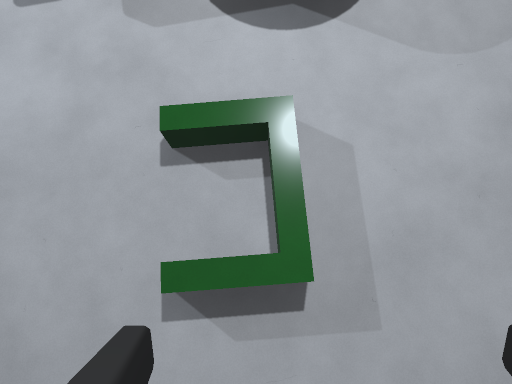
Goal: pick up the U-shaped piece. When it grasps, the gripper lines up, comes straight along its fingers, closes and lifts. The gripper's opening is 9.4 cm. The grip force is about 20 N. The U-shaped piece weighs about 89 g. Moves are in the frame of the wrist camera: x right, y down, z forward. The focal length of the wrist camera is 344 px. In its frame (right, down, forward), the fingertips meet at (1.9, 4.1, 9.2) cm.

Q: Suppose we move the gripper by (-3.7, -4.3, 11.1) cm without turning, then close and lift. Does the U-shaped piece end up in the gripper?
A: Yes.
